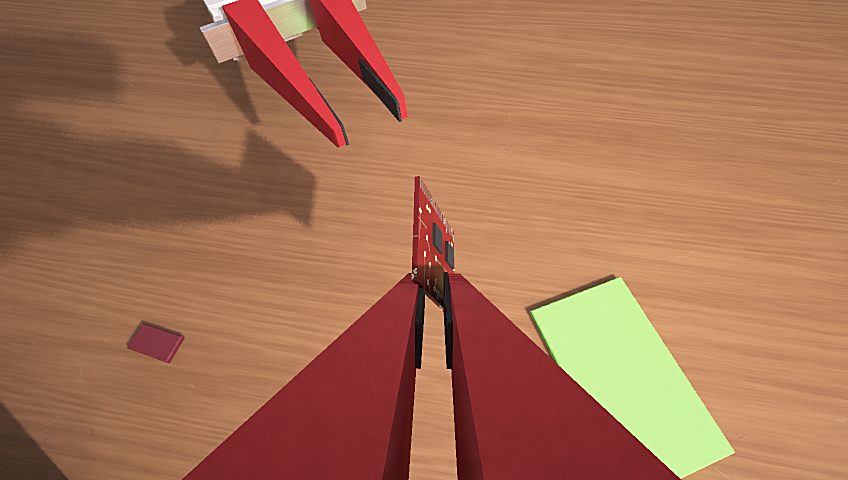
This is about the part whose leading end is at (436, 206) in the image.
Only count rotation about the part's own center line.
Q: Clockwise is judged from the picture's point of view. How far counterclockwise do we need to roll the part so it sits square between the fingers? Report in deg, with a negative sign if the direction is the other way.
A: -18
